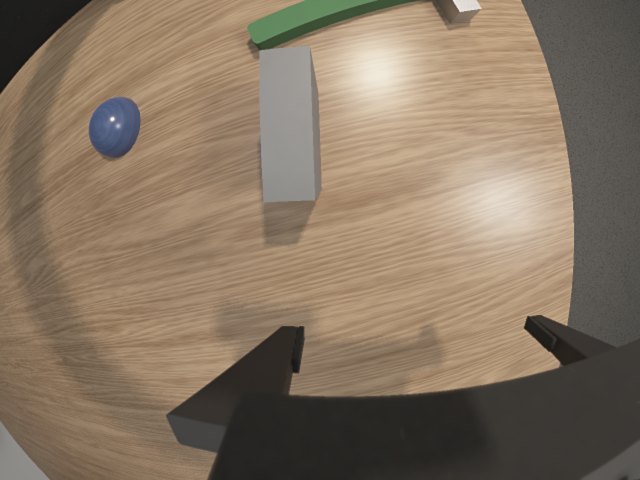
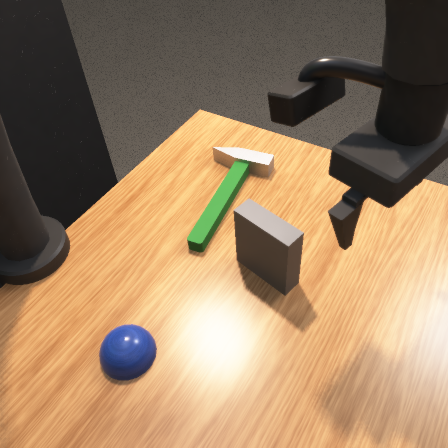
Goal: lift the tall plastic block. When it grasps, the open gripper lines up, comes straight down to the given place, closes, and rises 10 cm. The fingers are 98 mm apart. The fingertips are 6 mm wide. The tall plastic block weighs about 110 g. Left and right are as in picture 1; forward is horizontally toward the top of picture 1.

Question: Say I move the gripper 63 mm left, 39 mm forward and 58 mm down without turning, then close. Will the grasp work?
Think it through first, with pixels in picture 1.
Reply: Open fingertips: (205, 211) and (379, 211)
Their height above the table: 48 mm
Way in: clear.
Between the pads: nothing. They close 5 mm to the side of it.
Answer: No
